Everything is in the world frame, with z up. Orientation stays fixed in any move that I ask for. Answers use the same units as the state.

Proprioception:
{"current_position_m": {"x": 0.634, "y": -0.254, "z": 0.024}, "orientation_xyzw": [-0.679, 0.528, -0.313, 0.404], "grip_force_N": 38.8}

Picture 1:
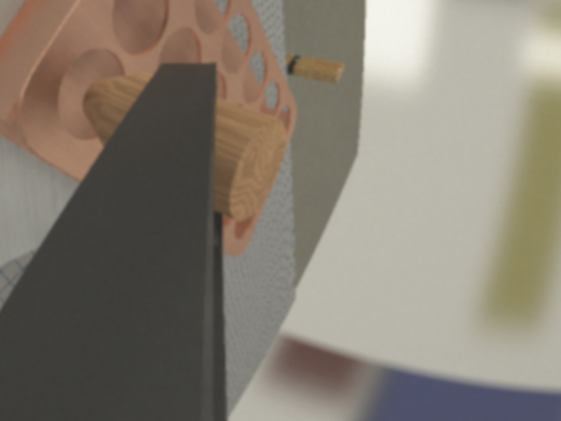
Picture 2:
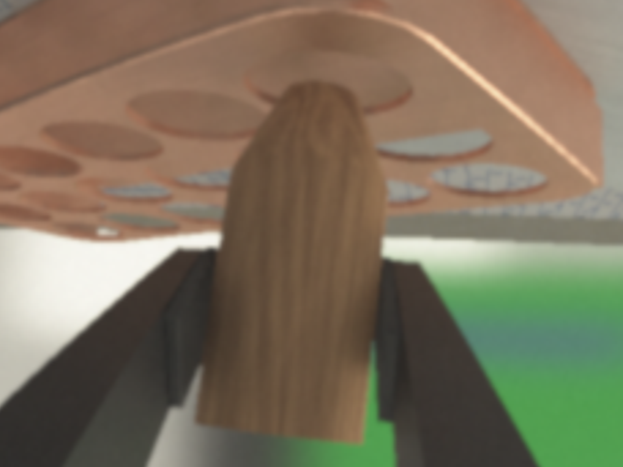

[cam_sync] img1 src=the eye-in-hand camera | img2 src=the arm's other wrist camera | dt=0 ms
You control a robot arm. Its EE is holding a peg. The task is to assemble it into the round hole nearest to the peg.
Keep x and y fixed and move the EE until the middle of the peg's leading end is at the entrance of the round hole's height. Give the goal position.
{"x": 0.634, "y": -0.254, "z": 0.021}
